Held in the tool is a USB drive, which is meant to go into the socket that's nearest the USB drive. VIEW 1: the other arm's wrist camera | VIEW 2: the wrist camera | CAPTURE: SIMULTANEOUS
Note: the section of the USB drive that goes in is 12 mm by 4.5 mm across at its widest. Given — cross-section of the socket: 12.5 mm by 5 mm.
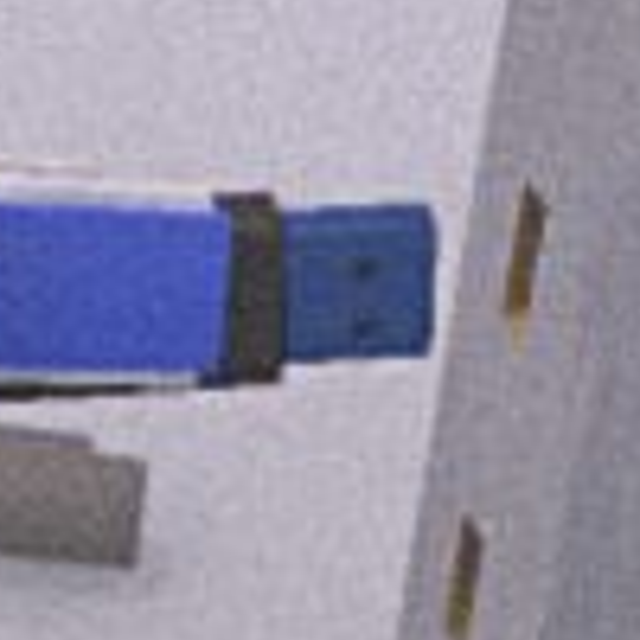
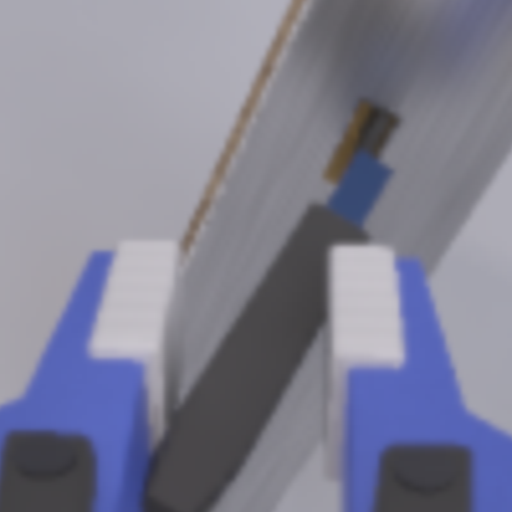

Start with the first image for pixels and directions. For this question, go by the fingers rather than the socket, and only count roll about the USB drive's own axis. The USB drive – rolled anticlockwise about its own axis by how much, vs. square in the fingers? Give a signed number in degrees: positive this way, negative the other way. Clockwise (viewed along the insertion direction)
-21.5
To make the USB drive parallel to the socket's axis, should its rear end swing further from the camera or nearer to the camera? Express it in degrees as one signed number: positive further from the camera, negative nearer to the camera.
-11.0
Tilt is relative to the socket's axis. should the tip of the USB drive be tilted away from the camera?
yes
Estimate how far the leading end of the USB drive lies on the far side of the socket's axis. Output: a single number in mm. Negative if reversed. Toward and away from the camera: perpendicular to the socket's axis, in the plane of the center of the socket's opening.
-0.7
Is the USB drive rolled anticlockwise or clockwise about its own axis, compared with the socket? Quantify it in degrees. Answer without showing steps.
Clockwise, 1.1°
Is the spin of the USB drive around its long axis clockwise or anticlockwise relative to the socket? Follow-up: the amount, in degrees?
Clockwise, 1.1°
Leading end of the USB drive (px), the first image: (431, 278)
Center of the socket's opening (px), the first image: (524, 261)
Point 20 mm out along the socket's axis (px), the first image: (286, 270)
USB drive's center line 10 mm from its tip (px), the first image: (305, 286)
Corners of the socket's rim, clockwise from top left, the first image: (526, 178), (548, 207), (522, 344), (501, 313)
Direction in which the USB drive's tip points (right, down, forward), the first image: [0.99, -0.07, 0.10]
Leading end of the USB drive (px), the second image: (356, 194)
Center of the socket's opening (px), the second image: (359, 148)
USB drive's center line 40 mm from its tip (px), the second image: (204, 447)
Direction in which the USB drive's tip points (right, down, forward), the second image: [0.40, -0.60, 0.70]
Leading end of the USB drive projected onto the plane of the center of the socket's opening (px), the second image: (366, 155)
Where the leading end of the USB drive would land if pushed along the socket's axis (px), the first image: (528, 275)
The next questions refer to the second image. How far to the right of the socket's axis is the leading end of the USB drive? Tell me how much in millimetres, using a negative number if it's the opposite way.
1.0
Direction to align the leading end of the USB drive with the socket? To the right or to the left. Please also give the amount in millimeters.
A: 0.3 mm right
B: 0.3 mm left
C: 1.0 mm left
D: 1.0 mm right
C
